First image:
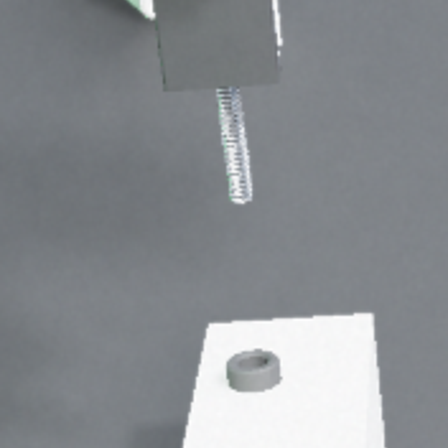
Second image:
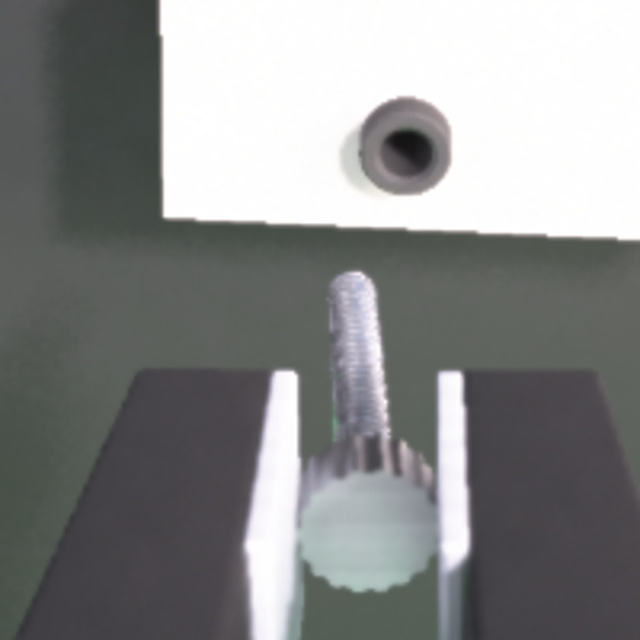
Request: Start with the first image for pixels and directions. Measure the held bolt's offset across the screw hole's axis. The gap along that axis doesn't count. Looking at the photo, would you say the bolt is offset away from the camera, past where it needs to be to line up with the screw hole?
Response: Yes
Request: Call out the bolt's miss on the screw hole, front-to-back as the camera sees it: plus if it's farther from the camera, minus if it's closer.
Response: +4.1 mm
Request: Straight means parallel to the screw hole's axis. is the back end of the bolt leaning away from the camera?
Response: no
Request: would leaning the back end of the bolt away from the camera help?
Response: yes
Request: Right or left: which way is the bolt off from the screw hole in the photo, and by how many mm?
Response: Right, 1.6 mm
